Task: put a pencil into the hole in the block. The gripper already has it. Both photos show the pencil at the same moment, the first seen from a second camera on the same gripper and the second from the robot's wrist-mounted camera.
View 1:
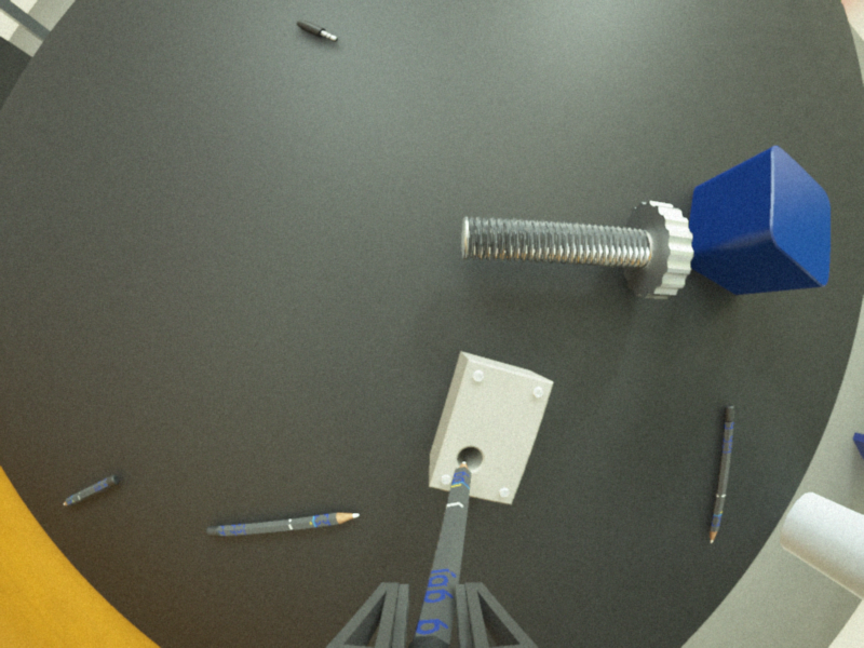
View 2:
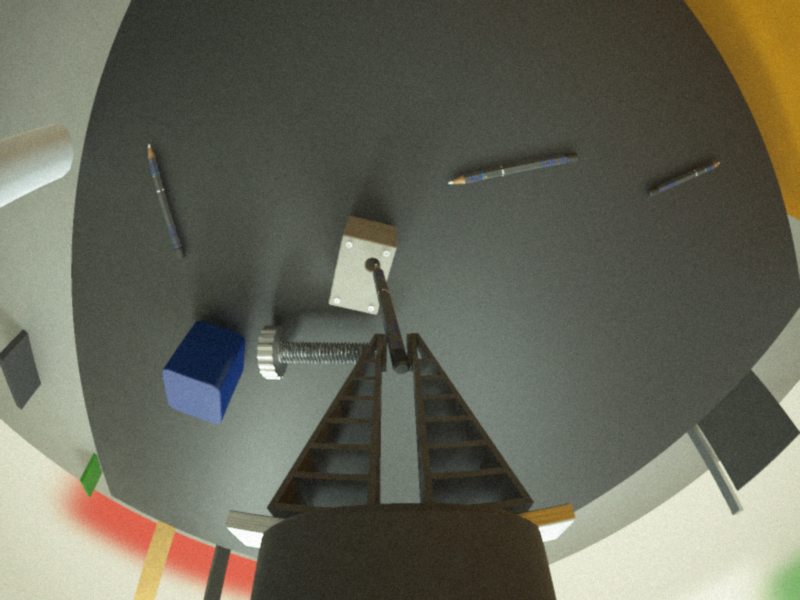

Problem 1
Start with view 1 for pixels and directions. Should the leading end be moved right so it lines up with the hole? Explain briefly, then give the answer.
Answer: Leading end at x=464, y=462, hole at x=470, y=459
Gap along the axis ≈ 1.5 mm
Pushed straight in, it lands at x=463, y=461
Its miss has a component of 6.6 px left
Scale that way ≈ 2.47 px/mm
Offset = 6.6 / 2.47 = 2.7 mm
So: Yes

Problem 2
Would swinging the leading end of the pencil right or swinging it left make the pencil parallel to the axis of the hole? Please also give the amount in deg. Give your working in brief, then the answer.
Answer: Leading end at x=464, y=462
50 mm back along its center line: x=453, y=528
If it were straight, that would be at x=478, y=525
The difference has a component of 25.5 px left
At about 3.6 px/mm, that's 25.5 / 3.6 = 7.1 mm
Its back end leans asin(7.1 / 50) = 8° that way, so its leading end points right
So: Left, 8 degrees
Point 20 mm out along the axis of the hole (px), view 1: x=475, y=479
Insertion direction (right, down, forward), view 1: [0.00, 0.00, 1.00]
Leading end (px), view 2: x=376, y=264
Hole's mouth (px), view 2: x=372, y=264
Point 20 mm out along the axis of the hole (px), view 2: x=370, y=278
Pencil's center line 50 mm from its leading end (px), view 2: x=385, y=302
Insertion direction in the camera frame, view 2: [-0.02, -0.53, 0.85]
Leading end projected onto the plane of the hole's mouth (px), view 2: x=376, y=263

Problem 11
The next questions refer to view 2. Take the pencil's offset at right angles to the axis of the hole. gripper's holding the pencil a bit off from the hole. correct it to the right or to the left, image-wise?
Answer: to the left

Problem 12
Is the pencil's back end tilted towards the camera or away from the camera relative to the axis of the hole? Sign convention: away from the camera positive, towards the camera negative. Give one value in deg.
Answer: -2

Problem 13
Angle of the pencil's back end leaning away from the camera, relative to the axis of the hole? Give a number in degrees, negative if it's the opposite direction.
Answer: -2
